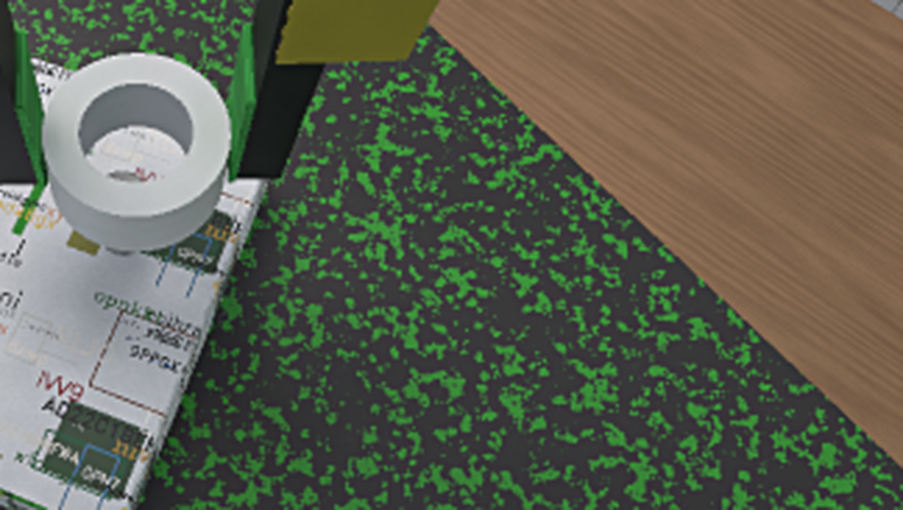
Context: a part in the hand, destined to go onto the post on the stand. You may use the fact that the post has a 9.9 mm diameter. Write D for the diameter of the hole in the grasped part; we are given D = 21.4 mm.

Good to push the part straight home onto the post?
Yes. It's lined up and straight, so slide it straight on.

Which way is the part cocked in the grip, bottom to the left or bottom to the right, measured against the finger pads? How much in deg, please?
0.3° left
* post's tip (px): (121, 190)
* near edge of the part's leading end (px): (139, 252)
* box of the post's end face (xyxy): [100, 172, 142, 210]
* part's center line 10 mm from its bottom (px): (136, 146)
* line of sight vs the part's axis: 29.3°
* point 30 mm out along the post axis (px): (117, 108)
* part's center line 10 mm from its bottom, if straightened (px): (135, 146)
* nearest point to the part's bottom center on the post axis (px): (121, 184)
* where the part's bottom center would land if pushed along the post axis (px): (136, 179)
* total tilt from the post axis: 0.3°
